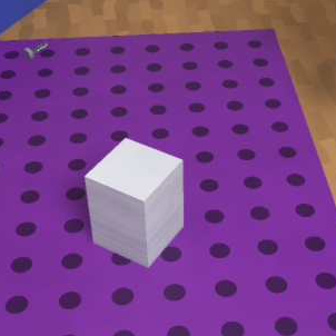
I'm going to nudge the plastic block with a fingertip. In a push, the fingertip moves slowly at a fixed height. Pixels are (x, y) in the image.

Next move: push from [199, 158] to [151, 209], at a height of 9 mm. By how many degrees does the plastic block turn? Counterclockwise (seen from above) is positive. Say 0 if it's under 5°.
0
